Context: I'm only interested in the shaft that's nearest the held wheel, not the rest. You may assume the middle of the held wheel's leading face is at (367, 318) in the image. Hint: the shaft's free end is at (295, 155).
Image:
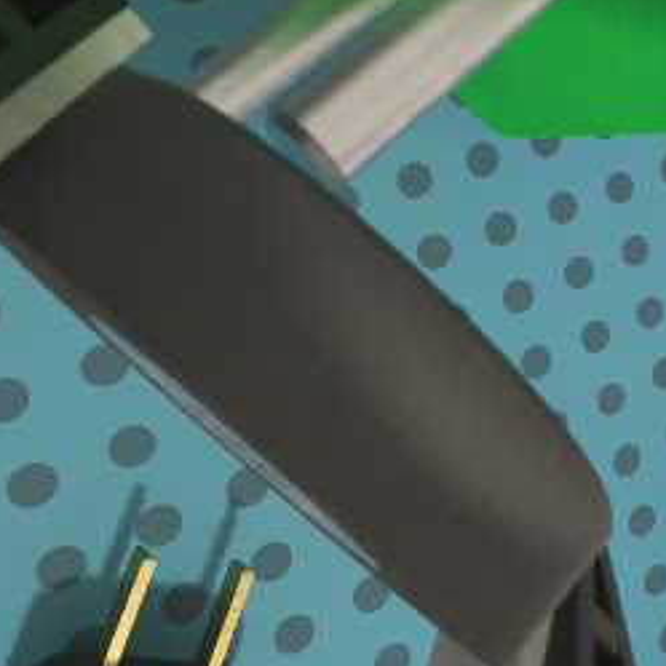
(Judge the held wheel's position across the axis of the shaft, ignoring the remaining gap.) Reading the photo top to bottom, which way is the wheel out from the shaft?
Toward the bottom
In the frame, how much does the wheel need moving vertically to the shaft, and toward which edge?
12.1 mm, toward the top edge
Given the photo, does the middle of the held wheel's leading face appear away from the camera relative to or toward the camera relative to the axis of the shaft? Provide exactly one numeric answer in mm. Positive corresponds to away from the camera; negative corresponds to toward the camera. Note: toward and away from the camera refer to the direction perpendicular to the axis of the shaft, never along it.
-3.2
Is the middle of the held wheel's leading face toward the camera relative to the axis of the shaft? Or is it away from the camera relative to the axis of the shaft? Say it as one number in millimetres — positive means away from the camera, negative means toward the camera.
-3.2
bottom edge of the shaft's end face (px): (326, 185)
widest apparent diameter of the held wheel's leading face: 681 px
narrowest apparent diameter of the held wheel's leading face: 120 px
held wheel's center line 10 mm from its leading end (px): (257, 425)
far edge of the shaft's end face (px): (290, 163)
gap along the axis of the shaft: 5.5 mm
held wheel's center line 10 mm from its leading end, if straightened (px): (257, 425)
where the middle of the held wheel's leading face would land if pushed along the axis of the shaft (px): (422, 265)
